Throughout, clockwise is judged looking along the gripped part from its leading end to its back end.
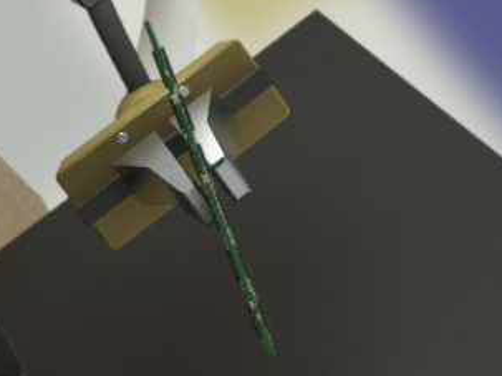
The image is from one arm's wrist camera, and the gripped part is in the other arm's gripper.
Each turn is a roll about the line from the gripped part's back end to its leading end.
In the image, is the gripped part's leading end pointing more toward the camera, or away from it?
toward
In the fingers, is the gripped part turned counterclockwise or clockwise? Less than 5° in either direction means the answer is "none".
clockwise
